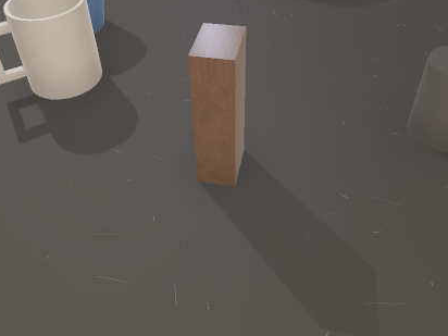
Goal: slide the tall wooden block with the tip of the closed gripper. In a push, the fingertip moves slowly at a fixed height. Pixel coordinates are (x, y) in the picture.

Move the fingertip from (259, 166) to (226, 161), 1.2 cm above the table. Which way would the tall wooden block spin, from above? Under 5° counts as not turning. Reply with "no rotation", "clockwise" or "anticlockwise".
clockwise
